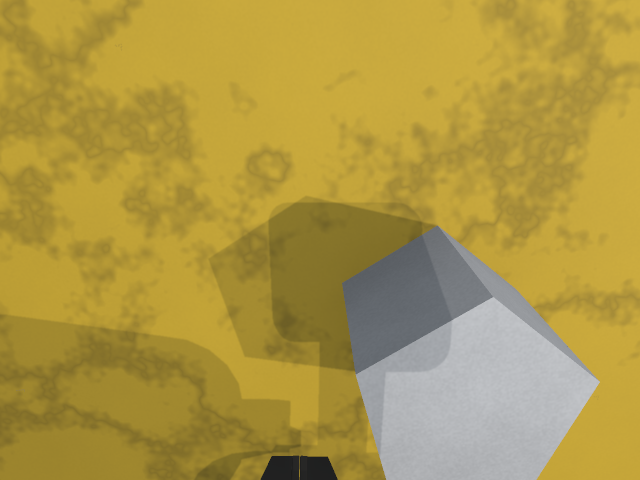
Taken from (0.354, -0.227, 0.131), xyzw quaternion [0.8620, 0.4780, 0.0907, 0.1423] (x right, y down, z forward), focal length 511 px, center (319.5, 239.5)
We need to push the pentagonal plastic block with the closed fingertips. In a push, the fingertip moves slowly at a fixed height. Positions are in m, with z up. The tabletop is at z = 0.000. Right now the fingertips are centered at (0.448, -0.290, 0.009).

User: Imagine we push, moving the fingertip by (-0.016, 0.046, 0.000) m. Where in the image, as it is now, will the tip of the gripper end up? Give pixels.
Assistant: (411, 350)

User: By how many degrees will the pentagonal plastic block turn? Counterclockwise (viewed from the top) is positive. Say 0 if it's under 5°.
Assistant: 0

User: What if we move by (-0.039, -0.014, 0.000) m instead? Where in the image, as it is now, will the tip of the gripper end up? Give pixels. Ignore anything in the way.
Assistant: (183, 390)
